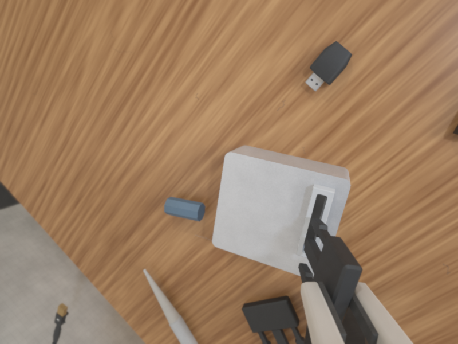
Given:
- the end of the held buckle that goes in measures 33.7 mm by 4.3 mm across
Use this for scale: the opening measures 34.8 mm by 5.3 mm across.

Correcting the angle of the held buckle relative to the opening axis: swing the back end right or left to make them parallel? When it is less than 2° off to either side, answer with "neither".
left

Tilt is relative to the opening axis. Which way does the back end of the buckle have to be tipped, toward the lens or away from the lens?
Toward the lens

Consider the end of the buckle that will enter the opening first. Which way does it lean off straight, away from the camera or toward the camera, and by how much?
Toward the camera, 2°

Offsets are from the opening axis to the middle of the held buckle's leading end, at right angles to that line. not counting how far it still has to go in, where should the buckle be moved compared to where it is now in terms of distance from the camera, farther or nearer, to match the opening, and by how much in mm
nearer, 9.0 mm

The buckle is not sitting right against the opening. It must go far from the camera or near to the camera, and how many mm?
Near to the camera, by 9.0 mm.

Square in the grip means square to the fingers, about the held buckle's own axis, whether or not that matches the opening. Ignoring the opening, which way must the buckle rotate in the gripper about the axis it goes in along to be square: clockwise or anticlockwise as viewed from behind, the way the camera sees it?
anticlockwise
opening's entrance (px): [314, 225]
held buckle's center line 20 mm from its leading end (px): [320, 268]
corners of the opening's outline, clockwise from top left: [317, 193], [327, 196], [311, 255], [301, 252]
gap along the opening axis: 4.6 mm
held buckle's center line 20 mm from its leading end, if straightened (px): [305, 264]
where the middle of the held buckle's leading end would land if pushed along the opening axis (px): [309, 240]
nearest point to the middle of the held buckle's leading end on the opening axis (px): [313, 228]
